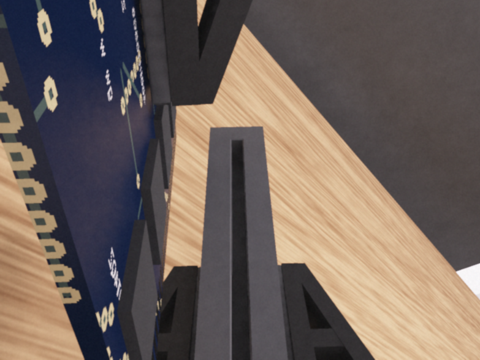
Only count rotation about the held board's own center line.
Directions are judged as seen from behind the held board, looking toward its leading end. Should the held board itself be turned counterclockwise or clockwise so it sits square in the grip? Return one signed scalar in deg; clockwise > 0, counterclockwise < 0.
-5
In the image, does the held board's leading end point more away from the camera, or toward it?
away
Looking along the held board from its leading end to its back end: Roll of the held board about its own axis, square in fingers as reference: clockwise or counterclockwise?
counterclockwise
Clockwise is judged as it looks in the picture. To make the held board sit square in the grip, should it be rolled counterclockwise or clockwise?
counterclockwise
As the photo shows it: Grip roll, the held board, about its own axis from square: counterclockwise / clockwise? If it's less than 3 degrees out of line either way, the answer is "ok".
clockwise
